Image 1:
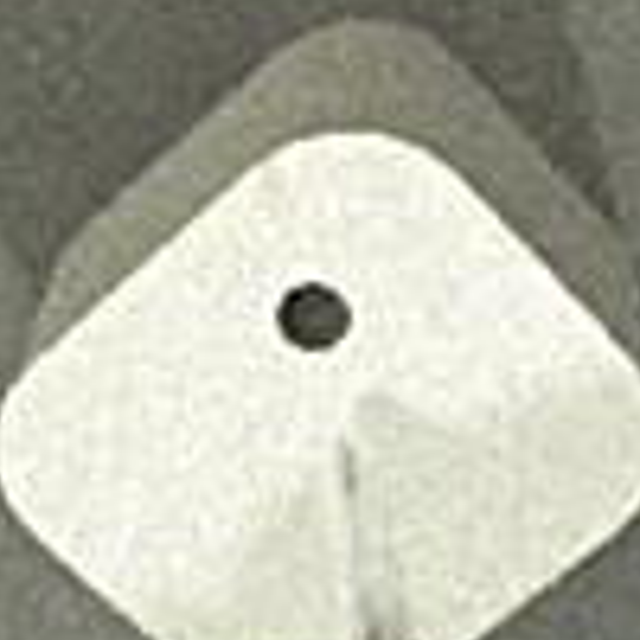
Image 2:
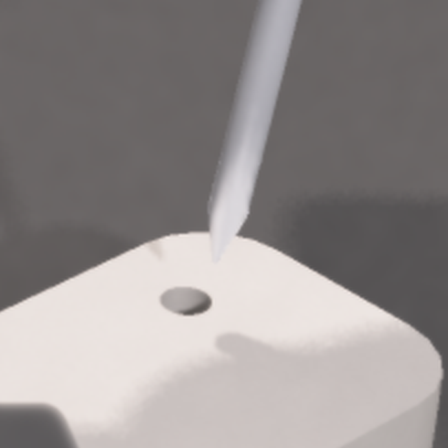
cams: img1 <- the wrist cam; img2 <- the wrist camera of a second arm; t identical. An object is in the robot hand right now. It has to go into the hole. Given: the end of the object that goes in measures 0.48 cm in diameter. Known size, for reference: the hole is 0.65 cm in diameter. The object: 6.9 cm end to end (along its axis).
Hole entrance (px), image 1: [313, 317]
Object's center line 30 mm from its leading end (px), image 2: [268, 46]
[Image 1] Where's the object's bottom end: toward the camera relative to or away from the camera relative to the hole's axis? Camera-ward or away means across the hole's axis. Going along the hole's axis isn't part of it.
Away
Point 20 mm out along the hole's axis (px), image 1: [300, 423]
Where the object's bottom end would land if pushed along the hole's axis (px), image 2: [209, 329]
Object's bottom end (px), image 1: [340, 437]
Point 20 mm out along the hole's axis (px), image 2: [196, 164]
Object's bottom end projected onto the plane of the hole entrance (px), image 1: [345, 385]
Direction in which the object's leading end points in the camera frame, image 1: [-0.13, -0.50, 0.86]
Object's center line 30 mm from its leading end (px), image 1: [379, 626]
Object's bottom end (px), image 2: [214, 262]
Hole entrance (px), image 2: [185, 300]
